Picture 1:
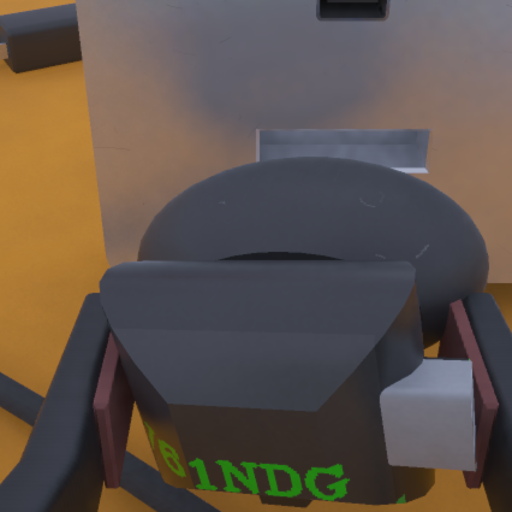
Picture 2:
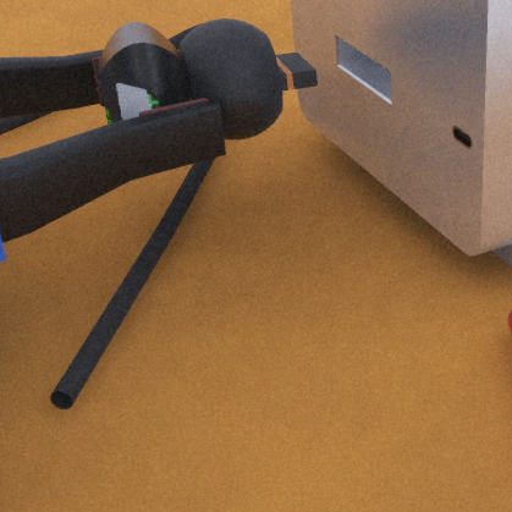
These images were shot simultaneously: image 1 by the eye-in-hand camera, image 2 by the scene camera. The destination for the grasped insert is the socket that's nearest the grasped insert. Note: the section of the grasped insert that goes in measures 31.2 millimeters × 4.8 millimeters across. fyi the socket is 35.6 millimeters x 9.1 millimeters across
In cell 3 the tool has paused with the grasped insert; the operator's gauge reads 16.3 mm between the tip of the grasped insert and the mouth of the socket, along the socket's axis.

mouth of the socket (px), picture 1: (343, 151)
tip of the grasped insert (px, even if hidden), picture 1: (326, 185)
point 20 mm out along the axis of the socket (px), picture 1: (354, 203)
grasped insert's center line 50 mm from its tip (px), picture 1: (271, 382)
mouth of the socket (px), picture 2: (362, 68)
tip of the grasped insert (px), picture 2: (307, 68)
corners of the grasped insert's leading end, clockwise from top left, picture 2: (297, 52), (316, 69), (317, 85), (299, 66)
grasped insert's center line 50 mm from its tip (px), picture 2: (142, 91)
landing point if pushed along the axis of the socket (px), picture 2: (354, 58)
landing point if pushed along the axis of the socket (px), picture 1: (319, 144)
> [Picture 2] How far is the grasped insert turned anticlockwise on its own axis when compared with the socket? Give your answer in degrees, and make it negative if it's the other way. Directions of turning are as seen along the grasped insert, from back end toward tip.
10
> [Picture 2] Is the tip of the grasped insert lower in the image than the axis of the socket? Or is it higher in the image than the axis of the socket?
higher
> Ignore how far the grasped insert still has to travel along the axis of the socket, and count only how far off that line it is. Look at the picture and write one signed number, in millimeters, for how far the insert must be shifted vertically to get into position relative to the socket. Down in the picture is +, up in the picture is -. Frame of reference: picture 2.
+3.6 mm
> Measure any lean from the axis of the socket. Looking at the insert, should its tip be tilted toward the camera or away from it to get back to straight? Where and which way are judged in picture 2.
away
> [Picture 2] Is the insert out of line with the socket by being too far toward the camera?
No
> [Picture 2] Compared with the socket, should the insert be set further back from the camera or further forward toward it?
Further forward
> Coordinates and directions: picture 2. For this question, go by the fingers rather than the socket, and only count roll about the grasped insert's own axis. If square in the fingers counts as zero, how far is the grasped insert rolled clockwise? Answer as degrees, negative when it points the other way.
-10
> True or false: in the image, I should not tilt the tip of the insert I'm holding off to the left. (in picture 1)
False
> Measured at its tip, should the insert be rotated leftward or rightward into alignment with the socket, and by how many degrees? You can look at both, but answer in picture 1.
Leftward, 13°
